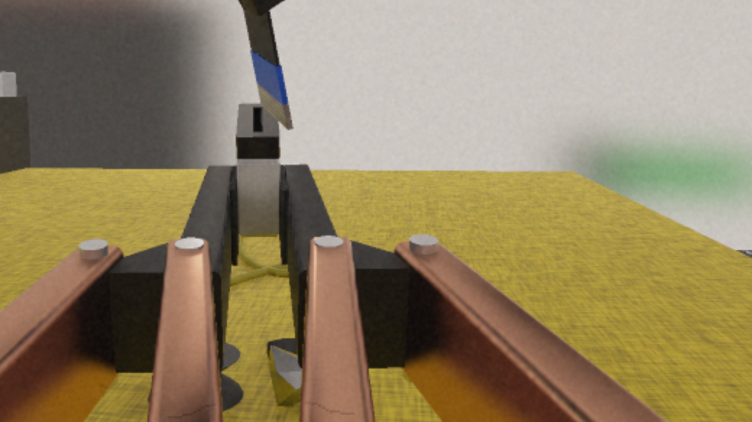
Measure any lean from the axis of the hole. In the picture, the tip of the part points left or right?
right
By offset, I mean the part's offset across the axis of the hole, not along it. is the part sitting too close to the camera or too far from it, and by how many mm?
too close to the camera, 45.2 mm
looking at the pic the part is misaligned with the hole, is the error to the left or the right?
to the right
